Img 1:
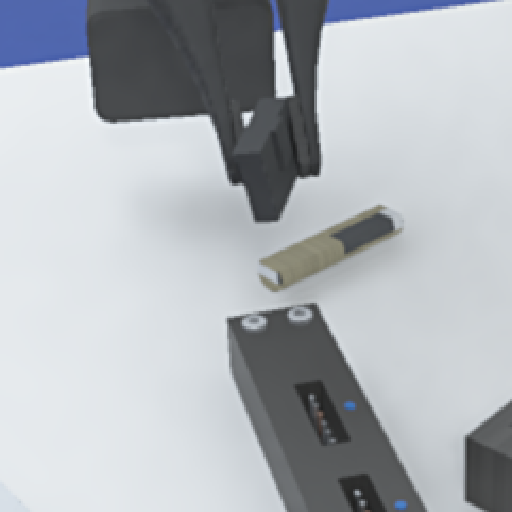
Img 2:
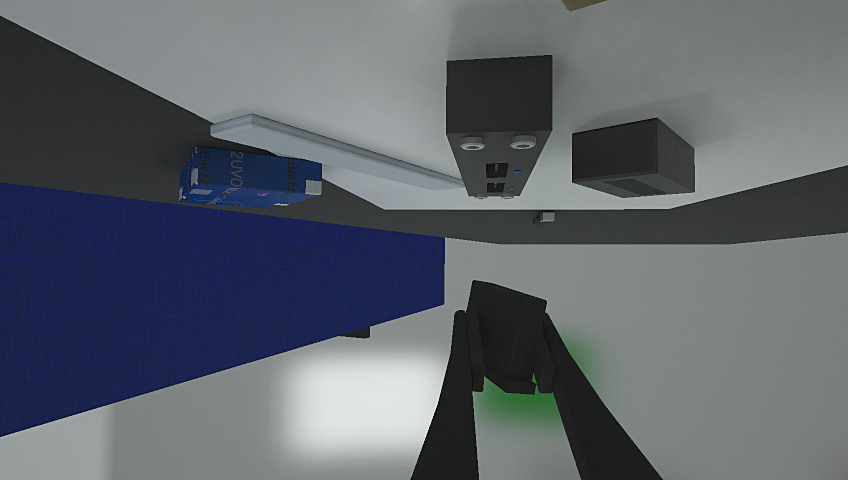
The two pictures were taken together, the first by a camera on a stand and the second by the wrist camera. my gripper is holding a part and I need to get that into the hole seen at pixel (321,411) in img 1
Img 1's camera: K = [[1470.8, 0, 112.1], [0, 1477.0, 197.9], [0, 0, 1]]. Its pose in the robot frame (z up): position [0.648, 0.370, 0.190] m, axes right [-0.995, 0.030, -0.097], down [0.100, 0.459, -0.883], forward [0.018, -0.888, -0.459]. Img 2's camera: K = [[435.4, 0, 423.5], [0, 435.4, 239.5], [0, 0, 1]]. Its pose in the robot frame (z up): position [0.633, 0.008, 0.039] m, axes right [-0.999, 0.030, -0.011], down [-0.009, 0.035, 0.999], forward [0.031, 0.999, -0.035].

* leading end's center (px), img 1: (278, 195)
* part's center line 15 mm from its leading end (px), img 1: (262, 133)
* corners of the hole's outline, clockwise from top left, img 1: (293, 384), (321, 379), (351, 441), (321, 446)
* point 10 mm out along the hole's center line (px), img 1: (319, 369)
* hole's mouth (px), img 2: (496, 171)
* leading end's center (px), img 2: (506, 288)
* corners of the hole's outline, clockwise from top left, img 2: (485, 163), (508, 162), (505, 177), (486, 177)
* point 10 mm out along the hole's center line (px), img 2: (496, 206)
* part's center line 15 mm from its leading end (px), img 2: (492, 361)
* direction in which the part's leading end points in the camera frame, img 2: [0.19, -0.98, 0.01]
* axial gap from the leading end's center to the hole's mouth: 31 mm
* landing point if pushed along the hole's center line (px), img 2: (506, 138)
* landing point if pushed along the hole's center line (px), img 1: (285, 320)

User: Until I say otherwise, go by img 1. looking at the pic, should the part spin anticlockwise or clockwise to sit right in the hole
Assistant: anticlockwise

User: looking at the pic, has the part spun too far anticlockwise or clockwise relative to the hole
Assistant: clockwise

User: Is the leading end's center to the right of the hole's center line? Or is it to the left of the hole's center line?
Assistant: left

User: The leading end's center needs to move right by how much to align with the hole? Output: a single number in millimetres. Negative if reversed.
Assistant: 7

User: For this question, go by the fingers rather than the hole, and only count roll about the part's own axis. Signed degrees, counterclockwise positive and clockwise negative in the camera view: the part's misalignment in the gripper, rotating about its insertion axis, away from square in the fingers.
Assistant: -22°

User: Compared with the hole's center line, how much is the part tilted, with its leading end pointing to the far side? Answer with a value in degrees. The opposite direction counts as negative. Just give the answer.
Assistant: 3

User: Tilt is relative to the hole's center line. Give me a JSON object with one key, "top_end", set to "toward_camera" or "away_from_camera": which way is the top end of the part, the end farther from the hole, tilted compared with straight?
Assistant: {"top_end": "toward_camera"}

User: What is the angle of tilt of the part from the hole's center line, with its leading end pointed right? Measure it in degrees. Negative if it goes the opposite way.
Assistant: 10

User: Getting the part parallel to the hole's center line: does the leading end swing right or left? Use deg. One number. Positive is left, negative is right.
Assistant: 10

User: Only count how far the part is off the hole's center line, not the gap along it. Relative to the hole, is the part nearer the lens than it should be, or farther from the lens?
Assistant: Farther

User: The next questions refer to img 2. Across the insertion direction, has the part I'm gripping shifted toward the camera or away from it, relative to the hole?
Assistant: It has shifted toward the camera.

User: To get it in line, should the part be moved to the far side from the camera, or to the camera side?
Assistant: To the far side from the camera, 35 mm.
